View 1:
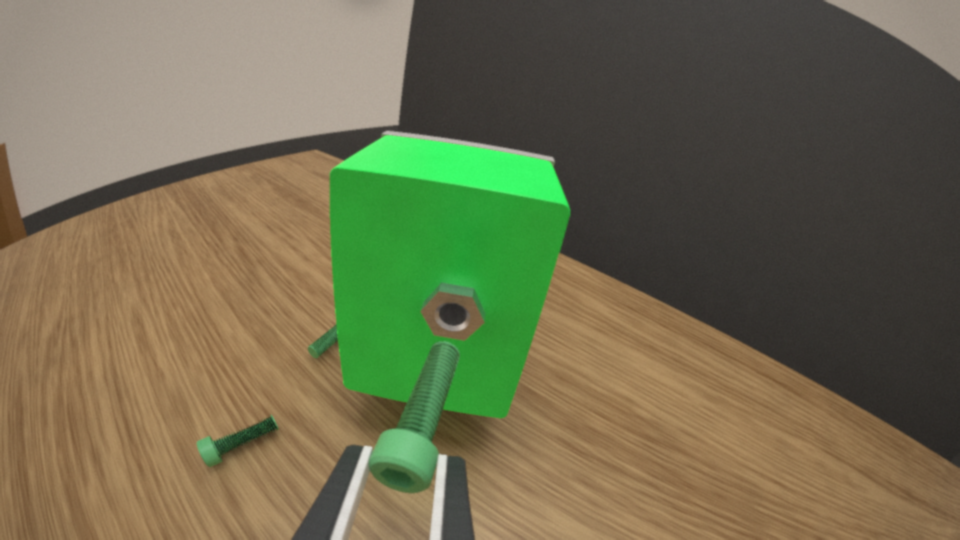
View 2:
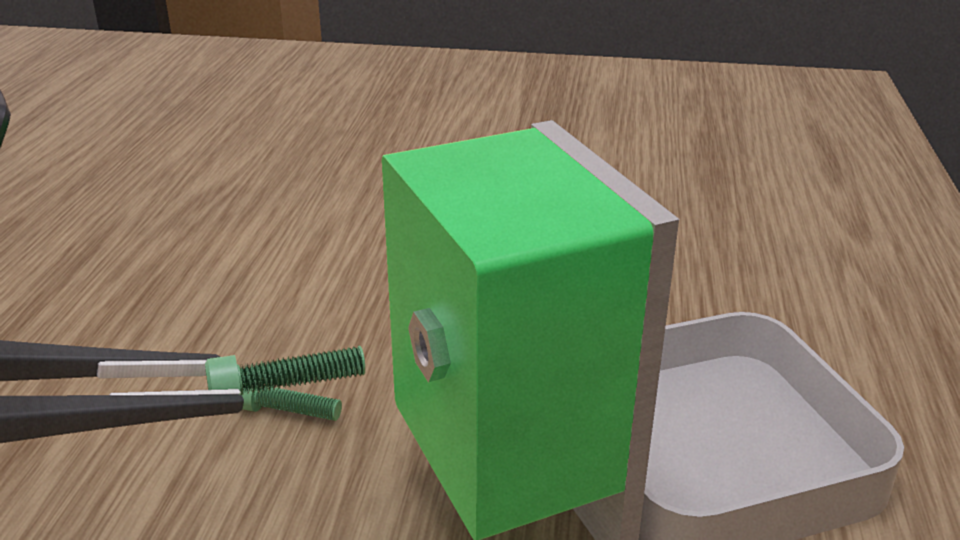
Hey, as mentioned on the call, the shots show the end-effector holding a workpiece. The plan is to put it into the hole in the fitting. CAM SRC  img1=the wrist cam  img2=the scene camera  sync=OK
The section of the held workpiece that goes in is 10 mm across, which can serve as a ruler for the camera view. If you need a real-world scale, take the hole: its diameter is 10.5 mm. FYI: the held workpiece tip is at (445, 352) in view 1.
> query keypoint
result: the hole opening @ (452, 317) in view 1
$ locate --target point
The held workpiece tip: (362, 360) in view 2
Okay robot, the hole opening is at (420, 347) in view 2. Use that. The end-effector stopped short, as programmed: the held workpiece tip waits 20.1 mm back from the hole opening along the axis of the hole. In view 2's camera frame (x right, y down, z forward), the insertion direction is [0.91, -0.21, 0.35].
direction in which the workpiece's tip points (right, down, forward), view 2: [0.95, -0.13, 0.29]
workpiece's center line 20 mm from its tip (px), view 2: (299, 370)
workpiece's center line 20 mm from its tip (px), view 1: (428, 396)
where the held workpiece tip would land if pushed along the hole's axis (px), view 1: (453, 315)
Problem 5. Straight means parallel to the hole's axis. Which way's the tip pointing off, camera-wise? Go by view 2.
Toward the camera.
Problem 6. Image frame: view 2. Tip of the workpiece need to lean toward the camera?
No
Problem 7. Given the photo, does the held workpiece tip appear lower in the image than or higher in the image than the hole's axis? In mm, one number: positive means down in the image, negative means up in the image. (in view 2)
-0.5
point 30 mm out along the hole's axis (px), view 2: (332, 369)
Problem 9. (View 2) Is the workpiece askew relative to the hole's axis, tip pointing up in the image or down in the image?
down
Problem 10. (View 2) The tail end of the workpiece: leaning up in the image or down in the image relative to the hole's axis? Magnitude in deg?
5.3° up
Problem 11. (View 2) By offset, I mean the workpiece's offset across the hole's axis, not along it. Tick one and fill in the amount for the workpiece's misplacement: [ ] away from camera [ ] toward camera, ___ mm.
Toward camera, 0.9 mm
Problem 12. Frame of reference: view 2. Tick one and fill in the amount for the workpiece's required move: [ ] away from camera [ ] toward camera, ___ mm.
Away from camera, 0.9 mm
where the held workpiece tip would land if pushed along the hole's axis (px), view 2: (421, 345)
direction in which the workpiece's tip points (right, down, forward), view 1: [0.17, -0.45, 0.88]
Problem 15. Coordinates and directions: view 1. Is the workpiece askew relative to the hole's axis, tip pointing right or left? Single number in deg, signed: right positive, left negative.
5.7
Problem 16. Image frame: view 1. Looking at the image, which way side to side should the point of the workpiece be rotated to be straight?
Left
